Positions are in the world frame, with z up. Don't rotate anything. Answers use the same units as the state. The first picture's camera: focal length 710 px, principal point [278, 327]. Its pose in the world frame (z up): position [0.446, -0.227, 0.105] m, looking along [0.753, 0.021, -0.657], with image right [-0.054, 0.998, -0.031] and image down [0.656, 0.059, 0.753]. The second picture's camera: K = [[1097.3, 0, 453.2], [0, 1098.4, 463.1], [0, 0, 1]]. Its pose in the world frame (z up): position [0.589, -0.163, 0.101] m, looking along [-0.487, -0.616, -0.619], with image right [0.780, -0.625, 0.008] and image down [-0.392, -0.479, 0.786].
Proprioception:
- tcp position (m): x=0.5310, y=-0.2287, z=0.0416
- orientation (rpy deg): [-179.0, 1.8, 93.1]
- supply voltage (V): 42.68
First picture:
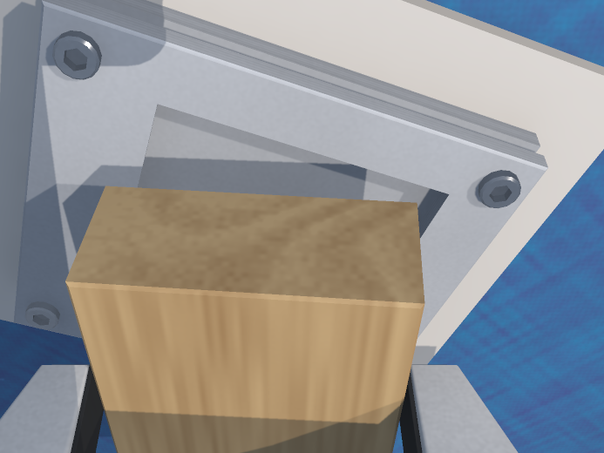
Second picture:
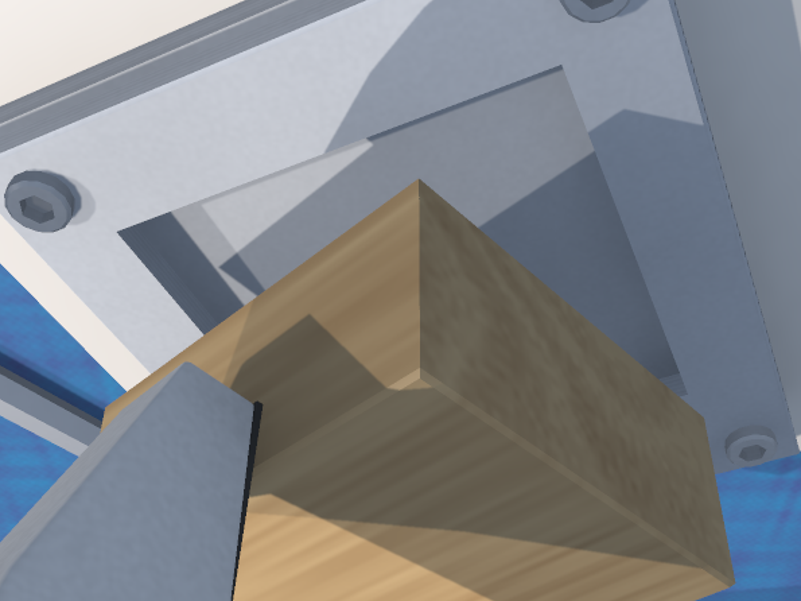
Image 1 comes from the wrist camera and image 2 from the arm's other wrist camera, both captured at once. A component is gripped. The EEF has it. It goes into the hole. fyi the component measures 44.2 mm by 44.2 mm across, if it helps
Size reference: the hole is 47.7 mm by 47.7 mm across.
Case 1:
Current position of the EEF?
x=0.5310, y=-0.2287, z=0.0416
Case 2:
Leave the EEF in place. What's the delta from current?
x=0.0000, y=0.0000, z=0.0000
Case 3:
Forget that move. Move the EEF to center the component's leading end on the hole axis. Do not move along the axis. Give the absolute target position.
x=0.5328, y=-0.2291, z=0.0416
